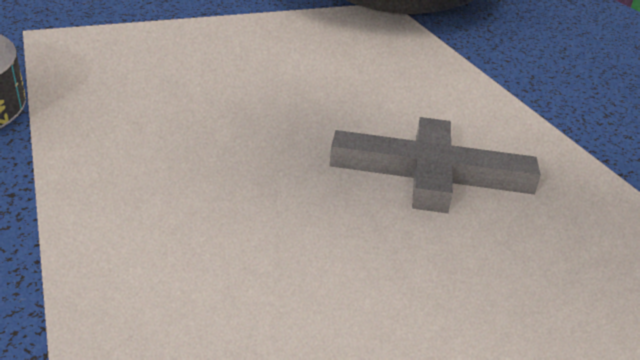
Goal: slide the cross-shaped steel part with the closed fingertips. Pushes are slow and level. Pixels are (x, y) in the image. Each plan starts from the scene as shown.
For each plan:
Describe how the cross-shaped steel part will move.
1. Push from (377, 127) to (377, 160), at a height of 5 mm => It slides, and turns counterclockwise by about 20° (seen from above).
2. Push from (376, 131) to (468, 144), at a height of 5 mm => It slides, and turns clockwise by about 35° (seen from above).
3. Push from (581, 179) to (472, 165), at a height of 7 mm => It slides along with almost no turn.
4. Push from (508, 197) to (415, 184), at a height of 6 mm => It slides, and turns clockwise by about 25° (seen from above).
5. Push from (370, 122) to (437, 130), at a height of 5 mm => It slides, and turns clockwise by about 15° (seen from above).
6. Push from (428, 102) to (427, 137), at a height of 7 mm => It slides along with almost no turn.
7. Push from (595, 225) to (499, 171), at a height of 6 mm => It slides, and turns counterclockwise by about 15° (seen from above).
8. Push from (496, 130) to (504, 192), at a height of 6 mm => It slides, and turns clockwise by about 35° (seen from above).
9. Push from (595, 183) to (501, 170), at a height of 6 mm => It slides along with almost no turn.
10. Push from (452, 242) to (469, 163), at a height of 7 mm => It slides, and turns counterclockwise by about 35° (seen from above).
